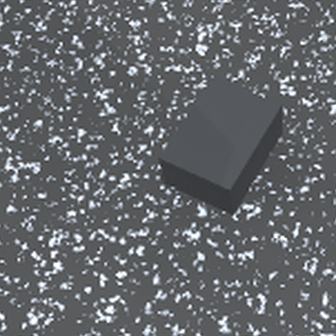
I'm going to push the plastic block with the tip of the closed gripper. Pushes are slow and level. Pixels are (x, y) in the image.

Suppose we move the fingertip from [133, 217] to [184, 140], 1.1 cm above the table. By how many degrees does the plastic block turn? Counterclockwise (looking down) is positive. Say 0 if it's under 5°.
-20
